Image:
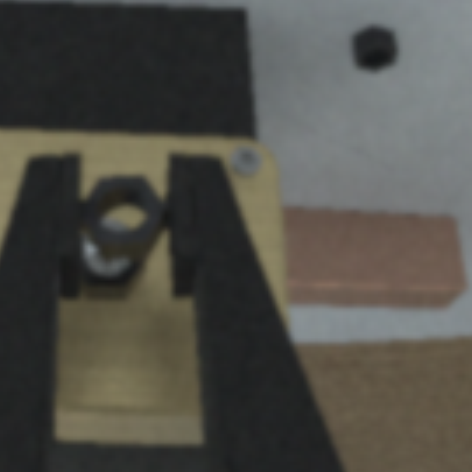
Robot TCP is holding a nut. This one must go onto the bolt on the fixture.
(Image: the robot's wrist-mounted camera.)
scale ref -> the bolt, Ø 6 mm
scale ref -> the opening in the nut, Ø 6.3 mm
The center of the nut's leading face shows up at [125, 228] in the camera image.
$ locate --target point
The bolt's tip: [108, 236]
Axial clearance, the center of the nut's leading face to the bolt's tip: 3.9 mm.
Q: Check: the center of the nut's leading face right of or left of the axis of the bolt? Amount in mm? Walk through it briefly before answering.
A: Leading end at [125, 228], bolt at [108, 236]
Gap along the axis ≈ 3.9 mm
Pushed straight on, it lands at [124, 241]
Its miss has a component of 16.4 px right
Scale that way ≈ 7.6 px/mm
Offset = 16.4 / 7.6 = 2.2 mm
So: Right, 2.2 mm
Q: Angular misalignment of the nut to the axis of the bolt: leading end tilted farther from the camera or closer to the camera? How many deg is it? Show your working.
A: If it were straight, the nut would be seen about 28° from end-on
It's seen about 29° from end-on
Its rear end leans 29 - 28 = 1° farther from the camera, so its leading end points closer to the camera
So: Closer, 1°
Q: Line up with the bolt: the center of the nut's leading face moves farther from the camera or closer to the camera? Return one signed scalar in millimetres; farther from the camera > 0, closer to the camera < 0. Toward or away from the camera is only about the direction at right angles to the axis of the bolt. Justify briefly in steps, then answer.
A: Leading end at [125, 228], bolt at [108, 236]
Gap along the axis ≈ 3.9 mm
Pushed straight on, it lands at [124, 241]
Its miss has a component of 5.2 px closer to the camera
Scale that way ≈ 6.71 px/mm
Offset = 5.2 / 6.71 = 0.8 mm
So: 0.8
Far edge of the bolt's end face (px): [109, 217]
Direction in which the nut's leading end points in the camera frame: [0.11, 0.61, 0.79]
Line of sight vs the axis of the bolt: 28°
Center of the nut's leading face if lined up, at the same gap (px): [108, 222]
